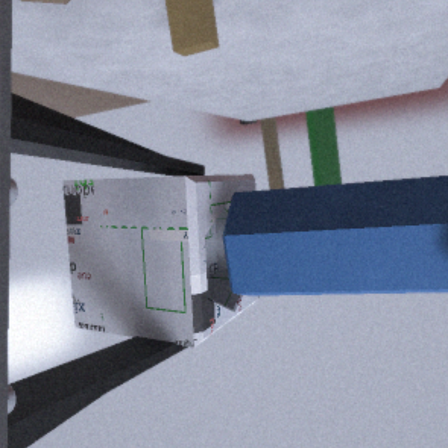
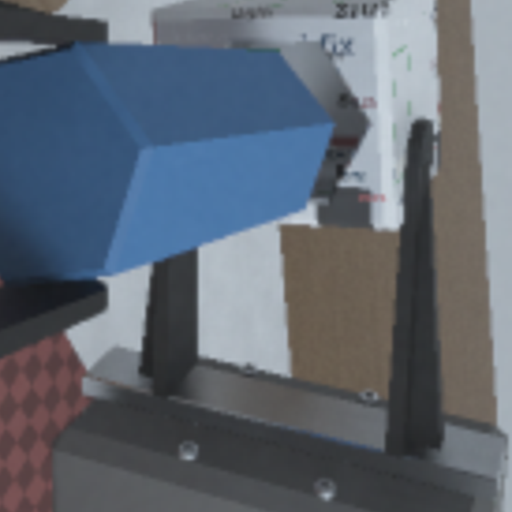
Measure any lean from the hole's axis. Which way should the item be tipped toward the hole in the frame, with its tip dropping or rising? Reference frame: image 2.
rising
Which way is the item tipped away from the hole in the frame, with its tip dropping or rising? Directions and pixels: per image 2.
dropping
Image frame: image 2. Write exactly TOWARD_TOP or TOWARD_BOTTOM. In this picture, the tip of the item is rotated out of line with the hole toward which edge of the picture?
TOWARD_BOTTOM
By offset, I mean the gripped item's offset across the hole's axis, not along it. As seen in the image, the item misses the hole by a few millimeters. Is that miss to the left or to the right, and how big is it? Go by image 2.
To the left, 4.3 mm
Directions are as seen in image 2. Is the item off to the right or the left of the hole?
It's off to the left.
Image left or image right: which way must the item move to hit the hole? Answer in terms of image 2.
Image right
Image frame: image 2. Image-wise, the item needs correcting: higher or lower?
Higher
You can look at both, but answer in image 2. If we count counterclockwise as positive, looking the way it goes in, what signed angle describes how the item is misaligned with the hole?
10°
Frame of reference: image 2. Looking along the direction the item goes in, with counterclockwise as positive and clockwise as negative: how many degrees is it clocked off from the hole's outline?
10°
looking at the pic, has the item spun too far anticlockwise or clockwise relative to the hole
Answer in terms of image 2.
anticlockwise
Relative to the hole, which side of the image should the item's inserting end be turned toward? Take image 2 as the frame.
Left
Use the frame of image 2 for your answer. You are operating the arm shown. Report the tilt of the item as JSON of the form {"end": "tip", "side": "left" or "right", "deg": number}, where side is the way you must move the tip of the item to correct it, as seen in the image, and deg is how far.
{"end": "tip", "side": "left", "deg": 4}
